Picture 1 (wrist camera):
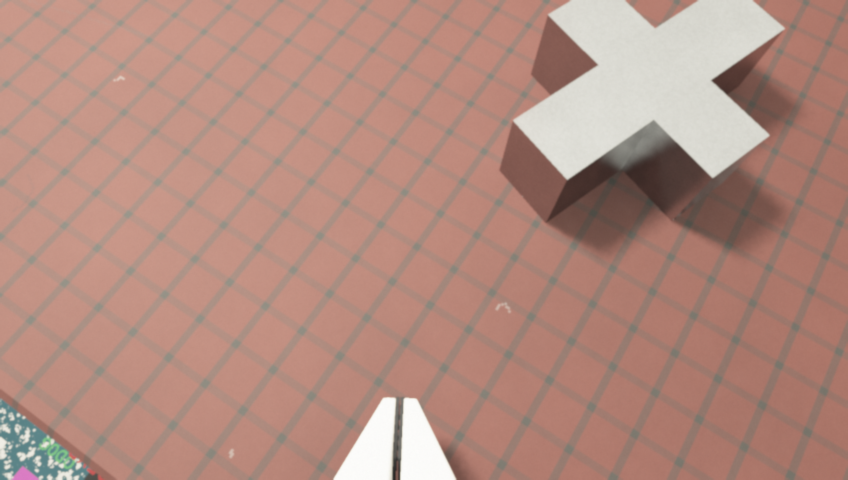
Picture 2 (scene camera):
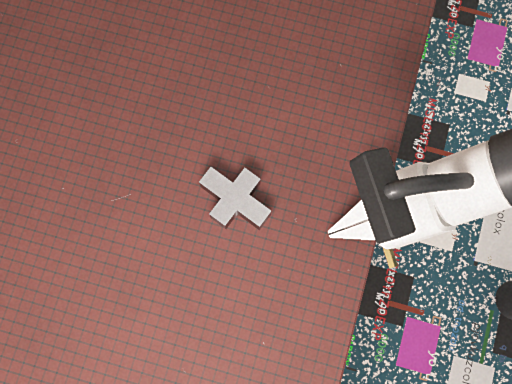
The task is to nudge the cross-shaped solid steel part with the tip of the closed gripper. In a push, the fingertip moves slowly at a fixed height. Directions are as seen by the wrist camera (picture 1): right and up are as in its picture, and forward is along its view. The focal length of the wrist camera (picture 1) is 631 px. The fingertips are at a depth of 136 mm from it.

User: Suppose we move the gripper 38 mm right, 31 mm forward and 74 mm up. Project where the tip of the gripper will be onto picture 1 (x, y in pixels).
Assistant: (547, 98)

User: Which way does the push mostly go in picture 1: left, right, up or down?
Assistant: up

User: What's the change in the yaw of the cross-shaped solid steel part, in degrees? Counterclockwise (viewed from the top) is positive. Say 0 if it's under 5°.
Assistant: -17

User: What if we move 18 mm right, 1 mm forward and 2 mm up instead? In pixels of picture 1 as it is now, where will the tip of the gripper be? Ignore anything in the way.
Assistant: (481, 399)

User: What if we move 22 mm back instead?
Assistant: (397, 438)
